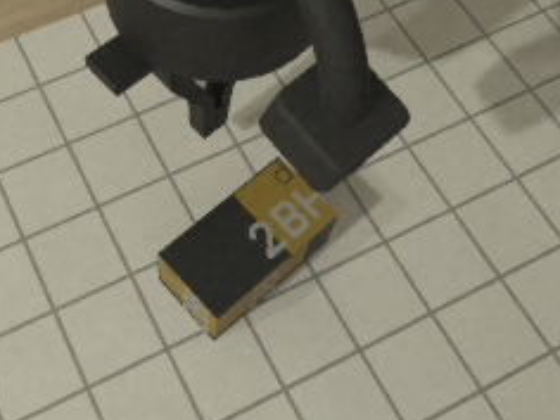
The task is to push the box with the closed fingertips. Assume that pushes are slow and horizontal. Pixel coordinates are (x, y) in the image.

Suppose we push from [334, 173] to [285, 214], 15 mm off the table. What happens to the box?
It slides along with almost no turn.
